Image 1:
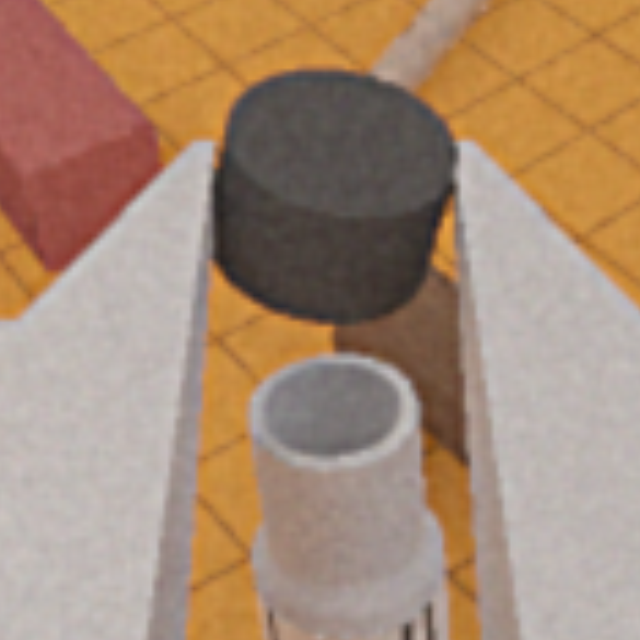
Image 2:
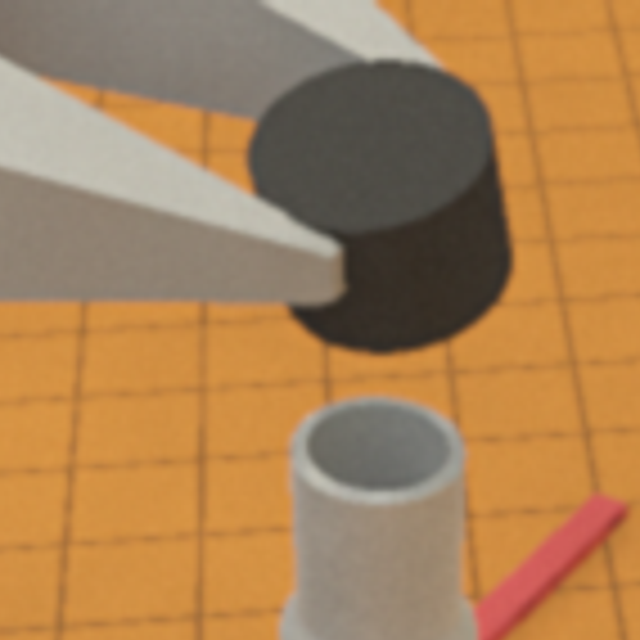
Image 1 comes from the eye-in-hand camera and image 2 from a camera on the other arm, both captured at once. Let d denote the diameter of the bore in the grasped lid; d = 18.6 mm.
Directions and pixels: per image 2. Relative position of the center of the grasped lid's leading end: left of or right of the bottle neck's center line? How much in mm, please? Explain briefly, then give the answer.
Leading end at [397, 271], bottle neck at [378, 446]
Gap along the axis ≈ 20.4 mm
Pushed straight on, it lands at [397, 455]
Its miss has a component of 19.1 px right
Scale that way ≈ 10.08 px/mm
Offset = 19.1 / 10.08 = 1.9 mm
Answer: Right, 1.9 mm

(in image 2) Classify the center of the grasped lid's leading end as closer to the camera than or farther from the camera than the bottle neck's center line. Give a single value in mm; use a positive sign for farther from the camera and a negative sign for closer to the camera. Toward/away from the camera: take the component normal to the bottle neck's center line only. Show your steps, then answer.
Image 2: leading end at [397, 271], bottle neck at [378, 446]
Image 1: leading end at [318, 248], bottle neck at [332, 408]
Let g be the gap along the axis, d the offset away from image 2's camera, and s the offset to the right in image 2
s ≈ 1.9 mm
In image 2 it looks 15.7 mm out along the axis: 0.81 g + 0.59 d = 15.7
In image 1 it looks 0.2 mm across the axis (right is positive): -0.88 d - 0.48 s = 0.2
Solving: g = 20.3 mm, d = -1.3 mm
Answer: -1.3

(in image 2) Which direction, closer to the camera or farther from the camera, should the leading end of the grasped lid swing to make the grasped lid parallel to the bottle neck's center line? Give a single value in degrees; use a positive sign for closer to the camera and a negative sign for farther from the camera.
+10

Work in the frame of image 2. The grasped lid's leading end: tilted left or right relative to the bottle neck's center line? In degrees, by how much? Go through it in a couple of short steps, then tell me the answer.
Leading end at [397, 271]
10 mm back along its center line: [378, 183]
If it were straight, that would be at [397, 171]
The difference has a component of 19.4 px left
At about 11.27 px/mm, that's 19.4 / 11.27 = 1.7 mm
Its tail end leans asin(1.7 / 10) = 10° that way, so its leading end points right
Answer: Right, 10°
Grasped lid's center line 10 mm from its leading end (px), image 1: [335, 173]
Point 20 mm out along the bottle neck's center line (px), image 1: [317, 266]
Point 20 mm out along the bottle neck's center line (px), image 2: [377, 267]
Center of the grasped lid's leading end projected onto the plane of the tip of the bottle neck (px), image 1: [333, 393]
